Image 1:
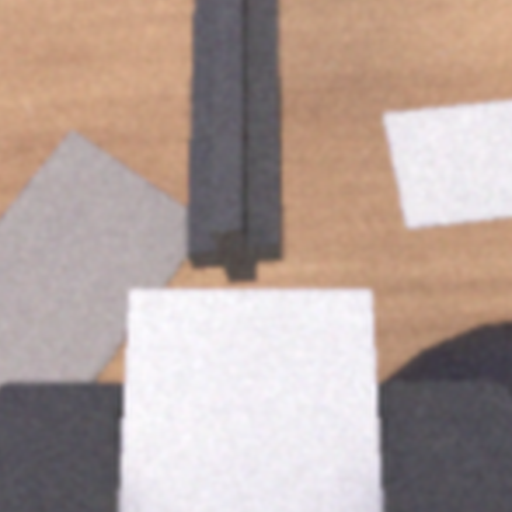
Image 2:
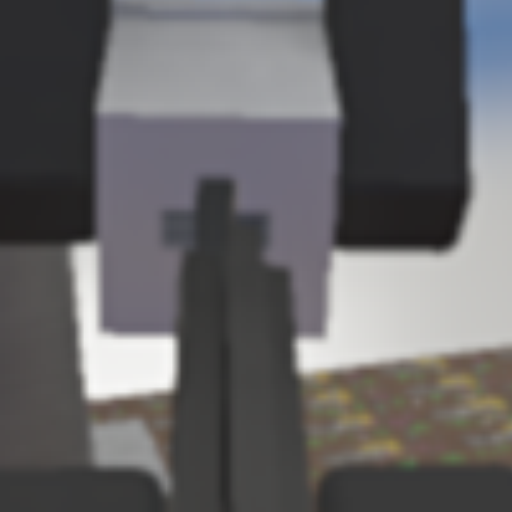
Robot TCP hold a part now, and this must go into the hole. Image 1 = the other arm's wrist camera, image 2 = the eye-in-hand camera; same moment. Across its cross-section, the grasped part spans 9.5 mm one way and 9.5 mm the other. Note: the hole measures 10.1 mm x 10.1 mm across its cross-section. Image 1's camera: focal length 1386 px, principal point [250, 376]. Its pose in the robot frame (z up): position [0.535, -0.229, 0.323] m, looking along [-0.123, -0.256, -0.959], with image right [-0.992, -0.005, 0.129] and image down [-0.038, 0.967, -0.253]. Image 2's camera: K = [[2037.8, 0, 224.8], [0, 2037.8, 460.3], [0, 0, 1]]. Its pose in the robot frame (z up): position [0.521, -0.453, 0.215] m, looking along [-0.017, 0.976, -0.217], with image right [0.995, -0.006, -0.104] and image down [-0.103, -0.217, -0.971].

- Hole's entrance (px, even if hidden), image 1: [250, 351]
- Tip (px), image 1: [235, 257]
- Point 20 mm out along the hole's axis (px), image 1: [250, 185]
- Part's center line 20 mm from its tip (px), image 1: [236, 102]
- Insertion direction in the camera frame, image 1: [0.00, 0.87, -0.48]
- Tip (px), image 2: [233, 274]
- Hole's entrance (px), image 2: [215, 230]
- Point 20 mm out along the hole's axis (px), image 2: [215, 314]
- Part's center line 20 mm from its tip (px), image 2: [236, 369]
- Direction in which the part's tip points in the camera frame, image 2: [0.00, -0.45, 0.89]
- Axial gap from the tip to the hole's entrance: 11 mm
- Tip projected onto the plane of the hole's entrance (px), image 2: [232, 230]
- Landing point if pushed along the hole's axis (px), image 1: [234, 351]

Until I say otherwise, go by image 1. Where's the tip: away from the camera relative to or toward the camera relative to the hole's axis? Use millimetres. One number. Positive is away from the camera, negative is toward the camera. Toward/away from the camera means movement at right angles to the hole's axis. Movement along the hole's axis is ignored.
0

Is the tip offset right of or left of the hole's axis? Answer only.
Left

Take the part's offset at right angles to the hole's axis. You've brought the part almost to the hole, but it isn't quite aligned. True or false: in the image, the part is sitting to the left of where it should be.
True

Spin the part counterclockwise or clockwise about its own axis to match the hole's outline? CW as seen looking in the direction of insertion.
Counterclockwise
